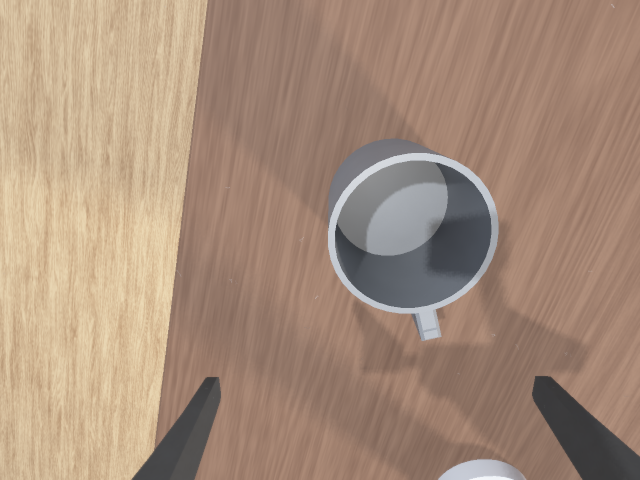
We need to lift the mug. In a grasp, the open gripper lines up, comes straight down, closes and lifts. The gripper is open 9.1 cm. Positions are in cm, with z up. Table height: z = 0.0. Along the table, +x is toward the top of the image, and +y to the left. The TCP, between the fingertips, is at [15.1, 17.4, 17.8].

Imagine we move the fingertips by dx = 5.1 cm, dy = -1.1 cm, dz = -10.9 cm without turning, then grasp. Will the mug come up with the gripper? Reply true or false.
false

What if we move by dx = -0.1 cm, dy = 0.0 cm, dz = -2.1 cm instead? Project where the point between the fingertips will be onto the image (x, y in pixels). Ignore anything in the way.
[368, 348]
